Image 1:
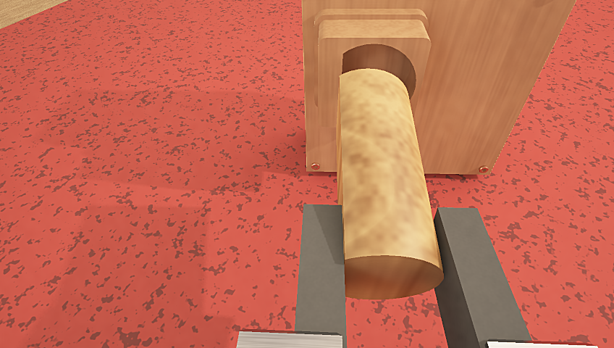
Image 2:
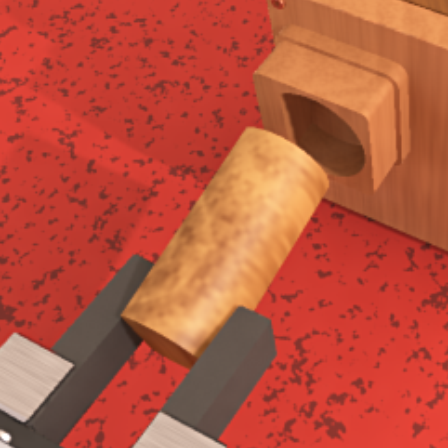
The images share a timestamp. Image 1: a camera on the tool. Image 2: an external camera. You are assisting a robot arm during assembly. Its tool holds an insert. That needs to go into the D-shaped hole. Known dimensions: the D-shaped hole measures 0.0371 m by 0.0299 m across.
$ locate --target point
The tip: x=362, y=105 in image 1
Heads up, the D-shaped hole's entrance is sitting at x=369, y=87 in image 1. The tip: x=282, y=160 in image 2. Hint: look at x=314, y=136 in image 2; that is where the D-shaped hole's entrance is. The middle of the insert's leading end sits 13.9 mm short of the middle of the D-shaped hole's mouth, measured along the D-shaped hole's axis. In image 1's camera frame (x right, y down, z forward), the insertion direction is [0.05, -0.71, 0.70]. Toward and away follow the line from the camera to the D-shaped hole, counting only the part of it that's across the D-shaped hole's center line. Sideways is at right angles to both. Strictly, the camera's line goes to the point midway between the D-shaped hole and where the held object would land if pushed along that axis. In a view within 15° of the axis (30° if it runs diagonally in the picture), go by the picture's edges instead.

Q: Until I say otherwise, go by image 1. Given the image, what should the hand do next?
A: Tilt the insert's rear end 8° towards the camera, pivoting on its tip. Move the insert 0.003 m right and 0.002 m away from the camera. Then guide it straight in.
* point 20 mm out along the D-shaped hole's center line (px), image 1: x=373, y=117
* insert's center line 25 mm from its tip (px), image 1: x=367, y=156
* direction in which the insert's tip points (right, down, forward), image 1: [0.04, -0.80, 0.59]
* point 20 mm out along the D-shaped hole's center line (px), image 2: x=281, y=180
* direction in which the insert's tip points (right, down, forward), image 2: [0.45, -0.79, 0.41]
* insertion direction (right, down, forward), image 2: [0.47, -0.71, 0.53]
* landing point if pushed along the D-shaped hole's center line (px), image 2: x=305, y=130
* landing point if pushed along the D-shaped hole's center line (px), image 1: x=360, y=84
